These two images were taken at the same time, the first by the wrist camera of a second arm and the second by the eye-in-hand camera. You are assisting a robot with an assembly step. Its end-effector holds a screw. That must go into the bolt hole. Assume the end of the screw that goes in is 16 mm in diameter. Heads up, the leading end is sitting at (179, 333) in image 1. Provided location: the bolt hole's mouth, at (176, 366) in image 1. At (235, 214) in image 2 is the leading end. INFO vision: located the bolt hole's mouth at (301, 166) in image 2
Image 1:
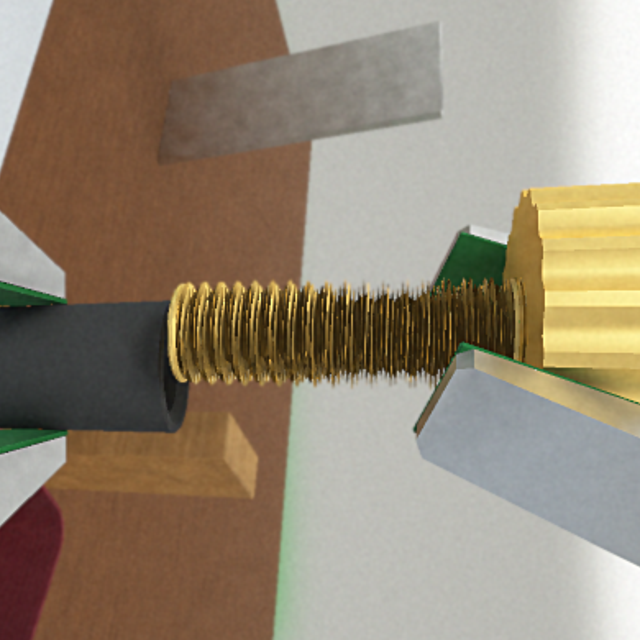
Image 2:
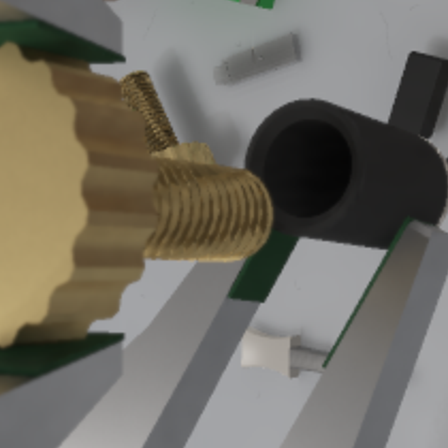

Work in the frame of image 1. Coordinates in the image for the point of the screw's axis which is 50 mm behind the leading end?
(553, 336)
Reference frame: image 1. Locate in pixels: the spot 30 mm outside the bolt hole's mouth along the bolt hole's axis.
(362, 365)
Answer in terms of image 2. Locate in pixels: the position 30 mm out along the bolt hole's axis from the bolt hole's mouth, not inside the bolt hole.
(194, 139)
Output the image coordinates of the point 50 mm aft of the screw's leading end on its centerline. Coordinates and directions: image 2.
(23, 198)
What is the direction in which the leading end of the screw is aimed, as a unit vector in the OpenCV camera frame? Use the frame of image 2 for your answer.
[0.65, 0.08, 0.76]
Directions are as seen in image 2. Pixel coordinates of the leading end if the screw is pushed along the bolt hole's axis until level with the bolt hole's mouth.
(245, 216)
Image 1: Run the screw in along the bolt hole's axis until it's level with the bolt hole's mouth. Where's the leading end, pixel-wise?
(159, 333)
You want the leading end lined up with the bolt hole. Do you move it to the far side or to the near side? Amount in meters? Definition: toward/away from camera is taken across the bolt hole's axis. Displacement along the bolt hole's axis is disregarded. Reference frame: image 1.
Far side, 0.0121 m
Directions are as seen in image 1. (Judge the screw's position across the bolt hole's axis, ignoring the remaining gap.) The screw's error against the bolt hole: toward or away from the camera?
Toward
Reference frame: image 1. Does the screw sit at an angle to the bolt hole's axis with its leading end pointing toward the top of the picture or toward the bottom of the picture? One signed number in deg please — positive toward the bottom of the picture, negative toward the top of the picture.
-2
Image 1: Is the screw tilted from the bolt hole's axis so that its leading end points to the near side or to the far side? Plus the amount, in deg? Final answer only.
Far side, 2°
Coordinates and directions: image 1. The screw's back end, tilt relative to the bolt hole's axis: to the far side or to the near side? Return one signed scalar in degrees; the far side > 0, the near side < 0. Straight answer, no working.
-2
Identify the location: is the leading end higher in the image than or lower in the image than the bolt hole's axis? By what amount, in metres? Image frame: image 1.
Higher, 0.0055 m
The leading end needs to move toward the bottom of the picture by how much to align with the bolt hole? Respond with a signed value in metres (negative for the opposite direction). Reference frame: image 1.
0.0055
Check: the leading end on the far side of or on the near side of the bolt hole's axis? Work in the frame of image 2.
Far side
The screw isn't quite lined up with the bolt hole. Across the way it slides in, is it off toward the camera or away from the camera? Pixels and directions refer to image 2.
away
